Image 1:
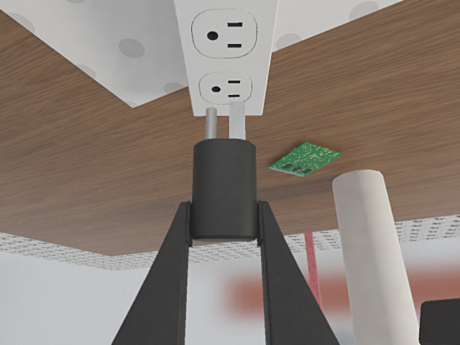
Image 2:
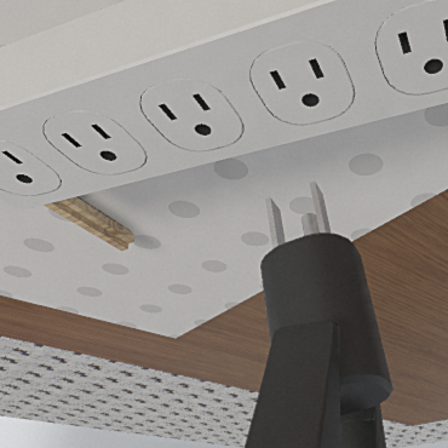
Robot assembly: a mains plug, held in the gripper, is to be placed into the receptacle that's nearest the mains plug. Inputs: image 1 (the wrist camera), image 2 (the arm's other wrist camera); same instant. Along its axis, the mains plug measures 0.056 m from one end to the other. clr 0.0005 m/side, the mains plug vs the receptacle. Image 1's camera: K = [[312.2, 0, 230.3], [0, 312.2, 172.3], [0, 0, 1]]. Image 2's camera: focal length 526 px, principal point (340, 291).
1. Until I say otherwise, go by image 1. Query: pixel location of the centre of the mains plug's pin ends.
(224, 108)

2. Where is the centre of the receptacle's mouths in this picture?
(224, 35)

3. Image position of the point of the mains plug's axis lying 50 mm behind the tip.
(224, 224)

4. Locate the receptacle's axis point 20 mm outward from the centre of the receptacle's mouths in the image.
(224, 66)

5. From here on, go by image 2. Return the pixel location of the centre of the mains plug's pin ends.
(301, 205)

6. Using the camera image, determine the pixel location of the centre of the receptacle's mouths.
(303, 86)

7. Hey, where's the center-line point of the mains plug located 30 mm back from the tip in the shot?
(319, 300)

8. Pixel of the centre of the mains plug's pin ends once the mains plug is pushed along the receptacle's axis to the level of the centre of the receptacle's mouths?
(303, 86)

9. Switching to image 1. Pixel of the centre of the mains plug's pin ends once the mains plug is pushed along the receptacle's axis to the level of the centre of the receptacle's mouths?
(224, 35)

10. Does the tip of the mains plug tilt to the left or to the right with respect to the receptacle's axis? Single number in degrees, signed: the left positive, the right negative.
-1

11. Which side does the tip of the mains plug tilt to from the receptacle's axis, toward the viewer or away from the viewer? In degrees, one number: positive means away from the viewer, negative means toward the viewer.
-10

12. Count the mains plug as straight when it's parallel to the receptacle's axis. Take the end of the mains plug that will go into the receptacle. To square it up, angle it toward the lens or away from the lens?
Away from the lens

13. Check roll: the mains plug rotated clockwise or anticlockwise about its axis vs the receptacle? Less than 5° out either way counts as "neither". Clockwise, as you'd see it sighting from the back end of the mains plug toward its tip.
neither

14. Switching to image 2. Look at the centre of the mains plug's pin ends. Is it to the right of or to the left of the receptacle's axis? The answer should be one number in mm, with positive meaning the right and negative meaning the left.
+0.1
